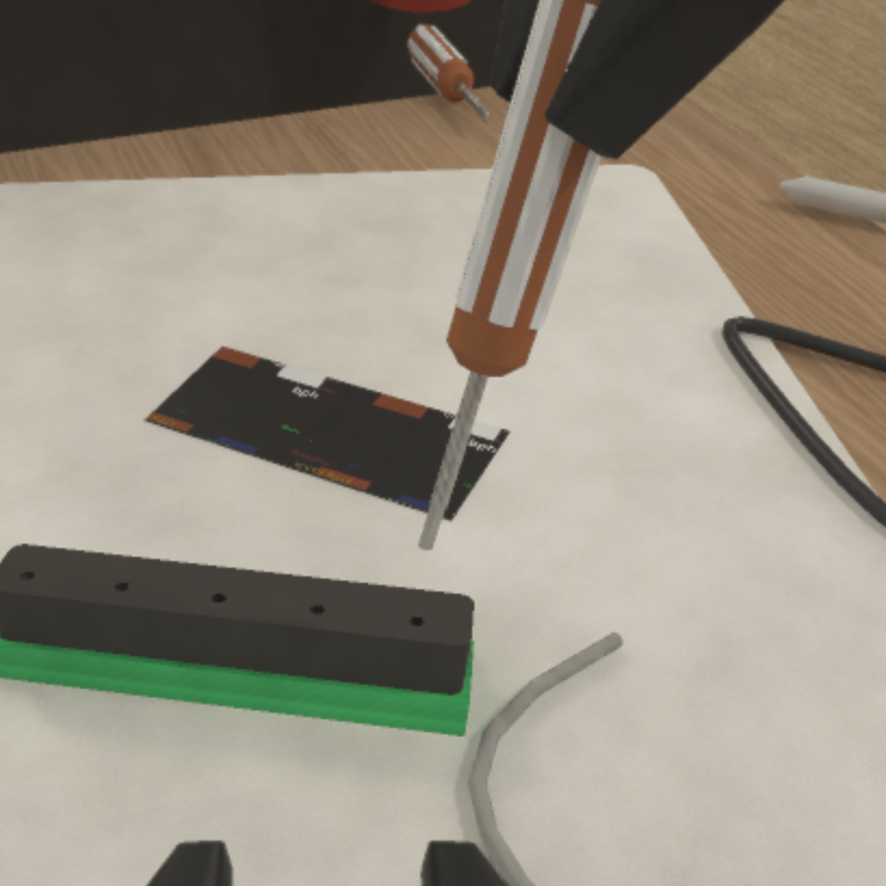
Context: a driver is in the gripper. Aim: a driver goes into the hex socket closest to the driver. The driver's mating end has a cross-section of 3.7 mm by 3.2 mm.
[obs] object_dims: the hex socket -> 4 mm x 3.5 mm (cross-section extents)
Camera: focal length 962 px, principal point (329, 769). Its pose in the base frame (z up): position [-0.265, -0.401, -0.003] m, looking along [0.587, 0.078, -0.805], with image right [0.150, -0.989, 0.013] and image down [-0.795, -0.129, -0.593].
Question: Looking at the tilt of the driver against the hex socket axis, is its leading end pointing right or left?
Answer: Left

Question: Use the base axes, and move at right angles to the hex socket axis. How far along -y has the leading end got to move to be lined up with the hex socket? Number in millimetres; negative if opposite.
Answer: 0.1

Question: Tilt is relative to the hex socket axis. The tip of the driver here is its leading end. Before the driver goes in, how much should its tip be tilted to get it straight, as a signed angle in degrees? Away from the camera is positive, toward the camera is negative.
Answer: +5.7°

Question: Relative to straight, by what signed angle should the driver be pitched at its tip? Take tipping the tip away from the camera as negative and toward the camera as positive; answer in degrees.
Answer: -5.7°

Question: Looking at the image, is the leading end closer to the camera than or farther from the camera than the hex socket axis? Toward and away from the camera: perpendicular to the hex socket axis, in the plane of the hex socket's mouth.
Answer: Closer

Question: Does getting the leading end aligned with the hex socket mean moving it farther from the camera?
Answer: Yes

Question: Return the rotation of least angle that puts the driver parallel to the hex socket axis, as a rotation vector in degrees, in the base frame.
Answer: [-9, -6, 1]

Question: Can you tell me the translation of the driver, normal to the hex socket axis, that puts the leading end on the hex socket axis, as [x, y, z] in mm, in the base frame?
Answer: [3.8, -0.1, -0.6]
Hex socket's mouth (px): (416, 621)
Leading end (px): (425, 547)
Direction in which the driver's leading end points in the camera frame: [-0.21, 0.74, 0.64]
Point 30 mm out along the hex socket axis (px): (431, 506)
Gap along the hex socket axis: 22.5 mm
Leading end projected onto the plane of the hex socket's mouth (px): (415, 630)
